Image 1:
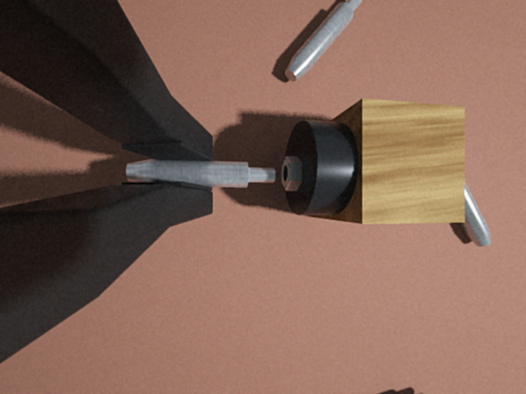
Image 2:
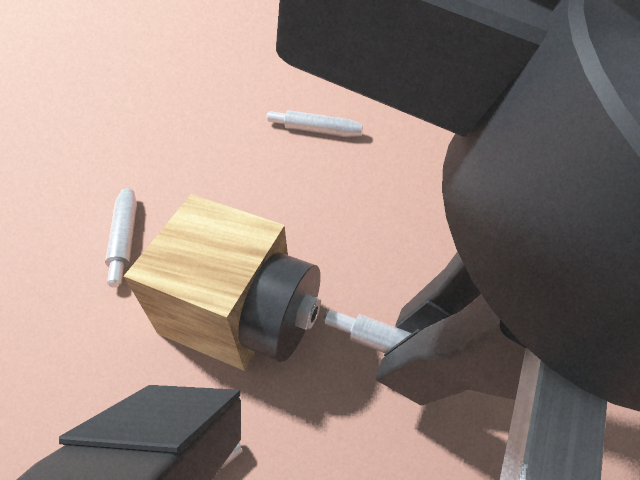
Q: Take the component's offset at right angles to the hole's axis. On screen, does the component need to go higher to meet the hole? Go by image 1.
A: Yes

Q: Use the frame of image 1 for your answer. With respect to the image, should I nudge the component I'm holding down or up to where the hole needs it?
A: up

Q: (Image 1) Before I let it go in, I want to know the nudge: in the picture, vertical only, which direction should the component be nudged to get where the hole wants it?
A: Up
